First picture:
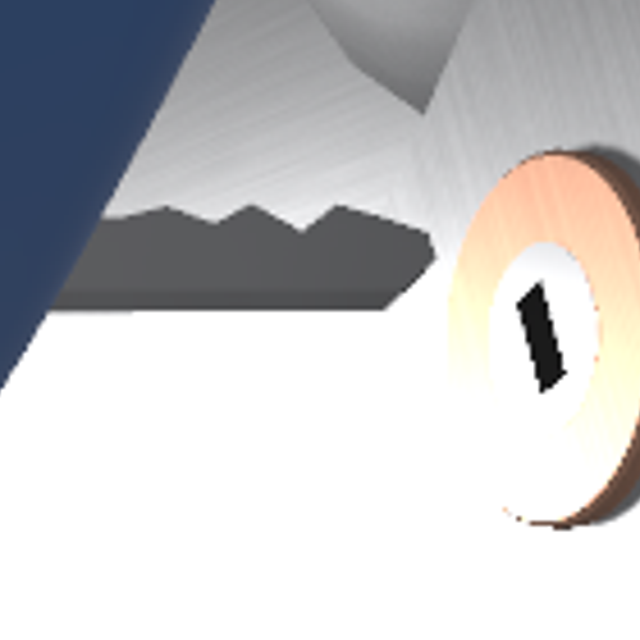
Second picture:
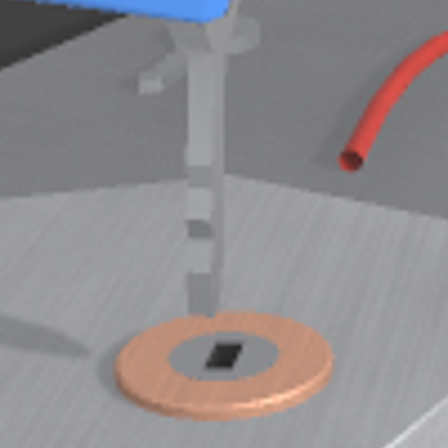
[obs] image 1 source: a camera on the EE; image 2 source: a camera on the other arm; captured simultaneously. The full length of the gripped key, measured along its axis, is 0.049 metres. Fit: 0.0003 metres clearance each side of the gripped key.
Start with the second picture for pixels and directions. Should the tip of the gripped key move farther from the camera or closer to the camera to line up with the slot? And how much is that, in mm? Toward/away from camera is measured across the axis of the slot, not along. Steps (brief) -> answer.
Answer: The second picture: tip at [203, 313], slot at [223, 356]
The first picture: tip at [423, 256], slot at [541, 338]
Let g be the gap along the axis, d the offset away from the second picture's camera, and s the offset to the right in the second picture
s ≈ -1.9 mm
In the second picture it looks 4.7 mm out along the axis: 0.9 g + 0.44 d = 4.7
In the first picture it looks 7.5 mm out along the axis: 0.84 g - 0.38 d + 0.39 s = 7.5
Solving: g = 7.6 mm, d = -4.9 mm
Answer: farther, 4.9 mm

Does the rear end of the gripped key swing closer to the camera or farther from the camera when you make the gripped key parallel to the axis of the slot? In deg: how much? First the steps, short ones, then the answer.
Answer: Tip at [203, 313]
30 mm back along its center line: [205, 42]
If it were straight, that would be at [187, 44]
The difference has a component of 1.6 px farther from the camera
At about 2.91 px/mm, that's 1.6 / 2.91 = 0.5 mm
Its rear end leans asin(0.5 / 30) = 1° that way, so its tip points closer to the camera
Answer: closer, 1 deg

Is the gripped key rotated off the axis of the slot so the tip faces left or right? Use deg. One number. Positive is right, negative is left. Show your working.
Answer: Tip at [203, 313]
30 mm back along its center line: [205, 42]
If it were straight, that would be at [187, 44]
The difference has a component of 18.5 px right
At about 9.91 px/mm, that's 18.5 / 9.91 = 1.9 mm
Its rear end leans asin(1.9 / 30) = 4° that way, so its tip points left
Answer: -4
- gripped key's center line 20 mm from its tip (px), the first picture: [135, 256]
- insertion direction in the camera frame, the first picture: [0.94, 0.06, 0.32]
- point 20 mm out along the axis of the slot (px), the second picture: [214, 188]
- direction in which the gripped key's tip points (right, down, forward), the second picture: [-0.05, 0.92, 0.38]
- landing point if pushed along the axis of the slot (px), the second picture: [207, 376]
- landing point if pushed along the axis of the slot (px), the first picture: [527, 262]
